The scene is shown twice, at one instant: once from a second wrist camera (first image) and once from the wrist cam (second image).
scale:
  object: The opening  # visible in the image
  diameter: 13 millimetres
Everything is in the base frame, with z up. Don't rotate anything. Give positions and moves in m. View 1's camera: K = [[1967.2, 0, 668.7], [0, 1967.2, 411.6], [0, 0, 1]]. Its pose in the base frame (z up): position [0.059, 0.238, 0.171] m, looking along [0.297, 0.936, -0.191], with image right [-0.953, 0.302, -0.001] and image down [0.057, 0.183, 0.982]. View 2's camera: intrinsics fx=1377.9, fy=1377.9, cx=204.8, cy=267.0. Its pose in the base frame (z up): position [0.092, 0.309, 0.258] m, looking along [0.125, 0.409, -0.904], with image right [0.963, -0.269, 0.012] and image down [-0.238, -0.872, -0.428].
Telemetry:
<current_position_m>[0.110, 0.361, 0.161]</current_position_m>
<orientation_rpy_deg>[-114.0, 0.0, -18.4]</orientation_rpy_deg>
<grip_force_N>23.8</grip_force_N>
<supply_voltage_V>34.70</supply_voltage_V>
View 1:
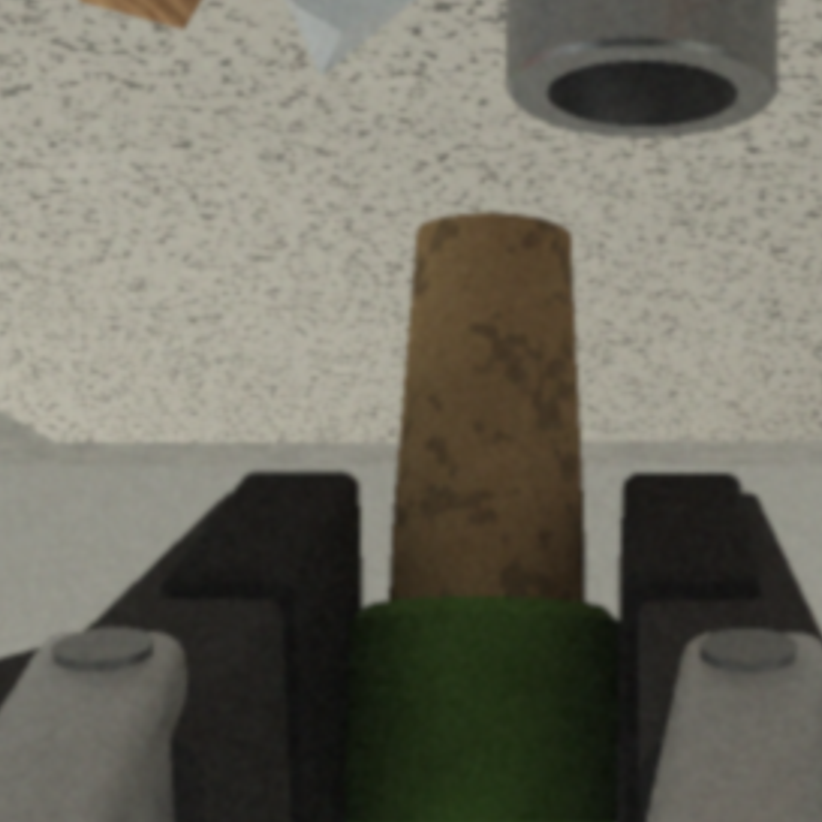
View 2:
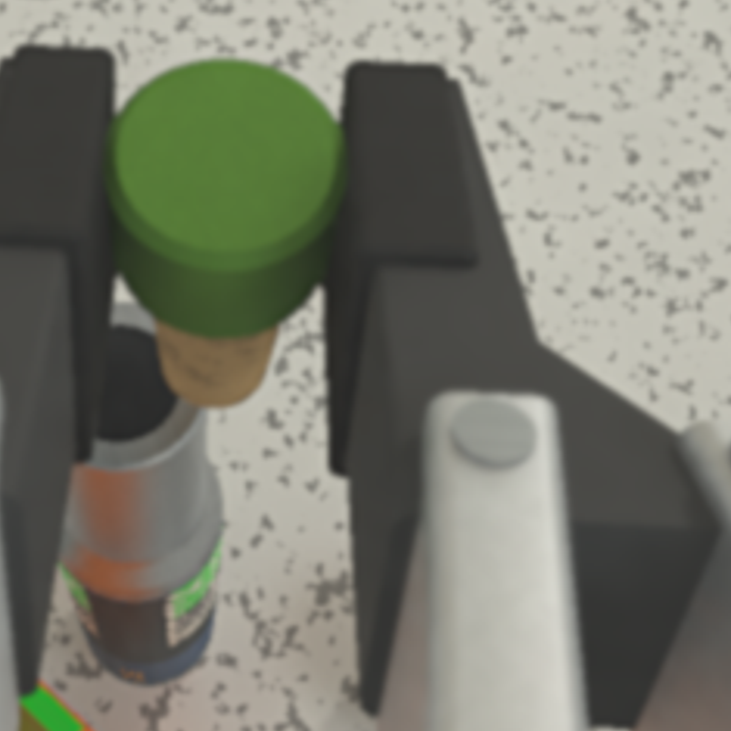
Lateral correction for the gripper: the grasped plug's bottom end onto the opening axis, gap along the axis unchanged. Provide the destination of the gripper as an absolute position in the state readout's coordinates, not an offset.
[0.101, 0.365, 0.161]
